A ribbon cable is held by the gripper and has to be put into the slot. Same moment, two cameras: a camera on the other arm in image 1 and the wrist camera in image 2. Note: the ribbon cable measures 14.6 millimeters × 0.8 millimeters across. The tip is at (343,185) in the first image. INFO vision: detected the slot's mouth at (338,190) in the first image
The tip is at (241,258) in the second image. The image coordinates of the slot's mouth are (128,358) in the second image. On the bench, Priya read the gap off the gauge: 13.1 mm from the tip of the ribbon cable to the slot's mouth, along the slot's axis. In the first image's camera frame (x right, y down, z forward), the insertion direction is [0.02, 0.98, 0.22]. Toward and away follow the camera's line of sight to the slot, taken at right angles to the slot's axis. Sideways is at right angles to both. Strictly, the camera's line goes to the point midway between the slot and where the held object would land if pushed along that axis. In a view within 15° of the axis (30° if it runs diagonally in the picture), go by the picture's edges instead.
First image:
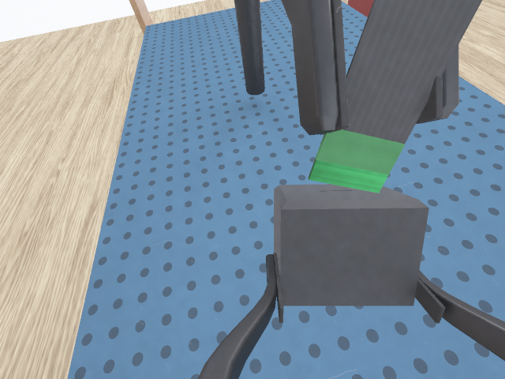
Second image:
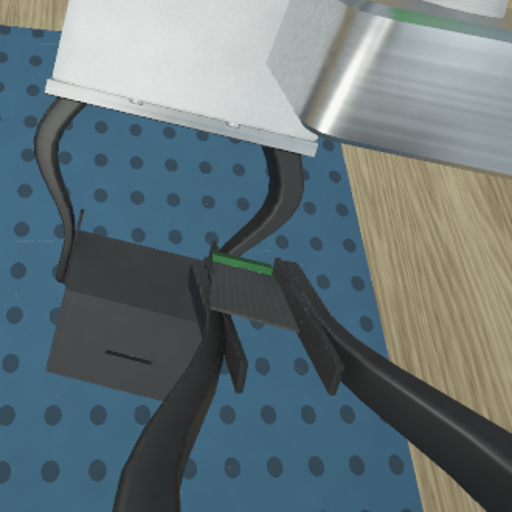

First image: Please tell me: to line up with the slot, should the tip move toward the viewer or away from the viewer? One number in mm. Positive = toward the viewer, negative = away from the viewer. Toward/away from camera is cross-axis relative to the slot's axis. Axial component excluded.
-54

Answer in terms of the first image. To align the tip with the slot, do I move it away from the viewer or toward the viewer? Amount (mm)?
54 mm away
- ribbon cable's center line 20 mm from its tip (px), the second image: (245,282)

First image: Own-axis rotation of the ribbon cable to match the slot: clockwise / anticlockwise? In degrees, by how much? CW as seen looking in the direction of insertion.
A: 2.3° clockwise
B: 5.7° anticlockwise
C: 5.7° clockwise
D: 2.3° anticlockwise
C

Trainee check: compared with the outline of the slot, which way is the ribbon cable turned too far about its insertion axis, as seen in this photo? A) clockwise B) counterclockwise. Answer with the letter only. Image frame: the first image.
B
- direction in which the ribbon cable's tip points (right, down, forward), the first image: [-0.22, 0.87, 0.44]
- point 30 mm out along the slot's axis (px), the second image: (127,445)
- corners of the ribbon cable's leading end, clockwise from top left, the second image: (212,250), (270,264), (270,267), (212,253)
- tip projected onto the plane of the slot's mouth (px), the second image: (230,234)

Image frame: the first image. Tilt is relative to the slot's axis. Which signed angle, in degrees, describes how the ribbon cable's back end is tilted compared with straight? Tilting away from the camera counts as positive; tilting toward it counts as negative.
-8.0°

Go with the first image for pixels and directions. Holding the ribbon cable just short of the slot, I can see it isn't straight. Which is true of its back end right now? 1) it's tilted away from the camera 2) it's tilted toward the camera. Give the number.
2

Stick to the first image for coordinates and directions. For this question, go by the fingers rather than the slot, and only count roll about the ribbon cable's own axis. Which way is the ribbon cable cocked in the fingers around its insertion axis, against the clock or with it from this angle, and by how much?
With the clock, 9.4°

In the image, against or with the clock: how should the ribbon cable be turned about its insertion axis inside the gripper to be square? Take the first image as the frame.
against the clock

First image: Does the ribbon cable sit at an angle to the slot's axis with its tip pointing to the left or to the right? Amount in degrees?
18.1° left
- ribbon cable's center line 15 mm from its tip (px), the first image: (380,105)
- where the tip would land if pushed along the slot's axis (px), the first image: (339,248)

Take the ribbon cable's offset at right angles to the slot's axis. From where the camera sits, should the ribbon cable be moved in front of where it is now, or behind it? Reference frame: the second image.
behind

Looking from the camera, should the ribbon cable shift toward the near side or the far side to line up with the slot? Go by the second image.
Far side
